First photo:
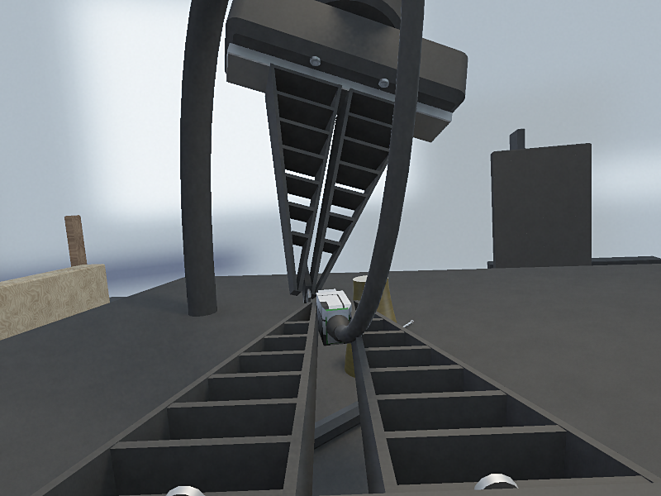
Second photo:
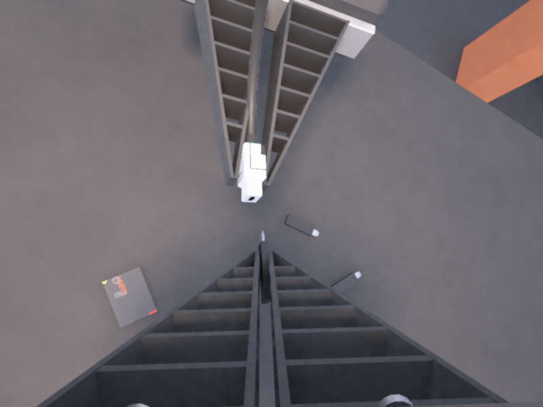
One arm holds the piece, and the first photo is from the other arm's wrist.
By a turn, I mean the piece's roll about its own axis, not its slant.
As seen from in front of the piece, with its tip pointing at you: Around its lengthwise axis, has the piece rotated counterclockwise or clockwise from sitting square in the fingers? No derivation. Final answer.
counterclockwise

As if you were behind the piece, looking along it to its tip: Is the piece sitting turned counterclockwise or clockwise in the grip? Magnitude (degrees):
clockwise, 10°

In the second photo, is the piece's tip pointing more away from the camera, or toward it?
away
